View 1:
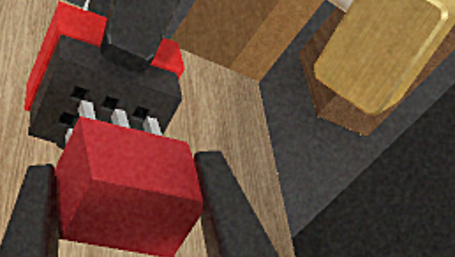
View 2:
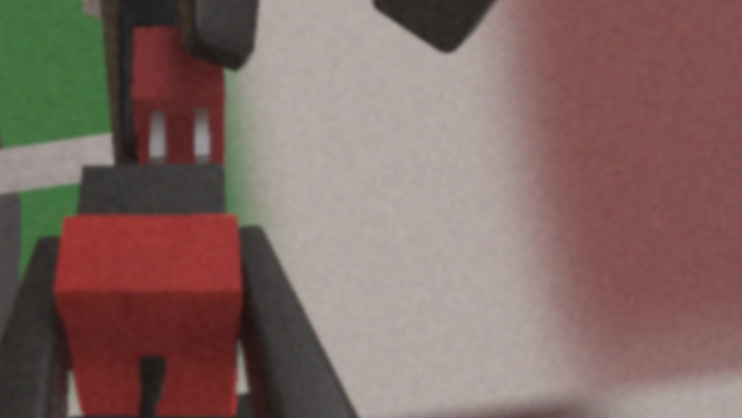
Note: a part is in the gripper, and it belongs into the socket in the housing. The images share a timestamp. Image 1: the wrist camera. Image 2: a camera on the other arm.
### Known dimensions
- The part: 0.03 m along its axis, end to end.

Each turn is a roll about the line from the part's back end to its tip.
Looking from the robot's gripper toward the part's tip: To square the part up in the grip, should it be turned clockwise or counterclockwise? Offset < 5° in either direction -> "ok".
counterclockwise

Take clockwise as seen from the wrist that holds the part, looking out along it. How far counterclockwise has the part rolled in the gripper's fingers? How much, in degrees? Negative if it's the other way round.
-27

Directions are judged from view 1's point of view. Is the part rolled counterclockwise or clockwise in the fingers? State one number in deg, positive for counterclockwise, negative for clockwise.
-27
